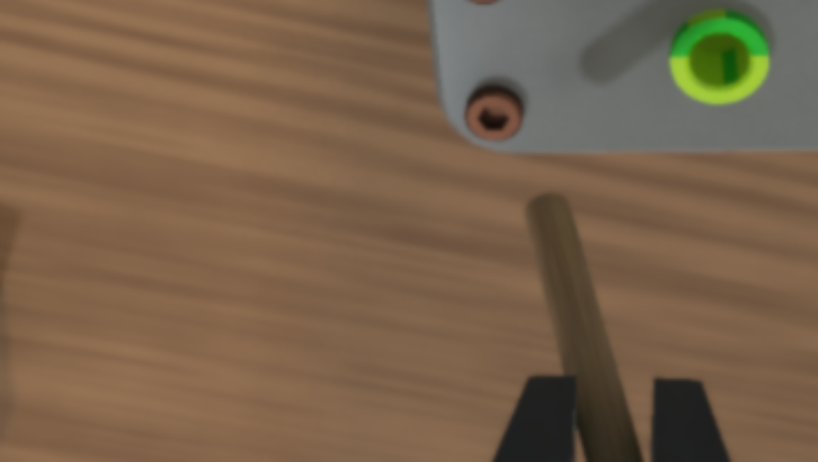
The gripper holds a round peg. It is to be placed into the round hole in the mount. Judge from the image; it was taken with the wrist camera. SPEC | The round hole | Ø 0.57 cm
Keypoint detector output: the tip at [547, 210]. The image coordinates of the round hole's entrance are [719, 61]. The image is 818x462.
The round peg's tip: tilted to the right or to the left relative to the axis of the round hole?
Left
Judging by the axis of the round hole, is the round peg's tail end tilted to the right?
Yes
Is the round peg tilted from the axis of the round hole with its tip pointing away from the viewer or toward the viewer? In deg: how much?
Toward, 8.9 degrees
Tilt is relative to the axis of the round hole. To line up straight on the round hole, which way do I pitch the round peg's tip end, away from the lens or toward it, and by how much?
Away from the lens, 8.9°
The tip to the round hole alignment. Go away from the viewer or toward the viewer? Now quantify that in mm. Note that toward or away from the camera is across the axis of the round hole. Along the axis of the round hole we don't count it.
Toward, 9.5 mm
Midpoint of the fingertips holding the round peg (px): [614, 417]
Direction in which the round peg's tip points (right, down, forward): [-0.24, -0.64, 0.73]
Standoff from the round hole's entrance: 10.4 mm
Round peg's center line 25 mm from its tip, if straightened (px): [526, 410]
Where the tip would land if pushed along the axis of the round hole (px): [553, 145]
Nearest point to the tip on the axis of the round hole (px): [724, 122]
